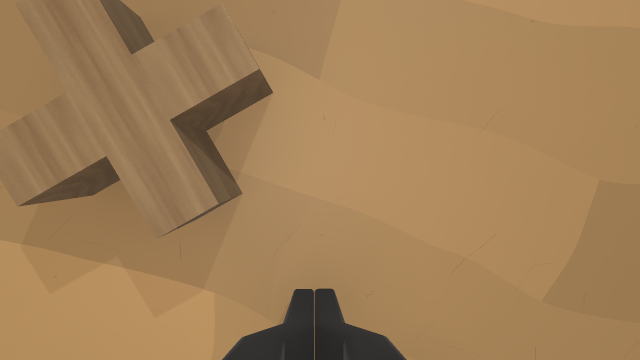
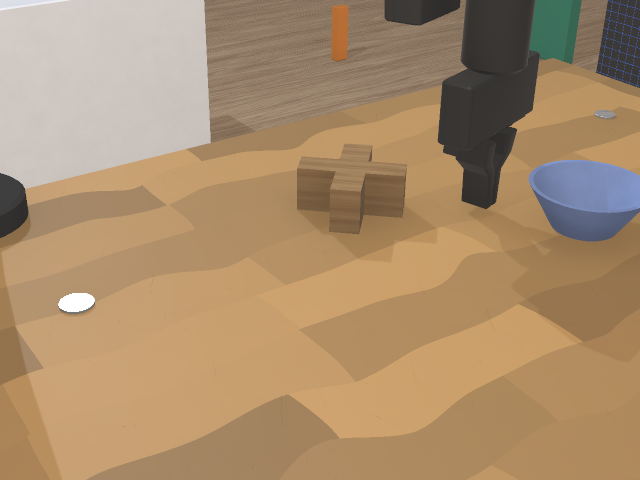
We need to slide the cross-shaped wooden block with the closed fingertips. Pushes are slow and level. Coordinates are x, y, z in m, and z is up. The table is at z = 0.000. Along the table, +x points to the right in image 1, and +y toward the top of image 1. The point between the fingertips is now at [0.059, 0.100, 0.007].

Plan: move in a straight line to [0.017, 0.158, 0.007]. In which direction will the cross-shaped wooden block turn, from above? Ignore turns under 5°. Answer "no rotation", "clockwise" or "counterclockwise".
no rotation
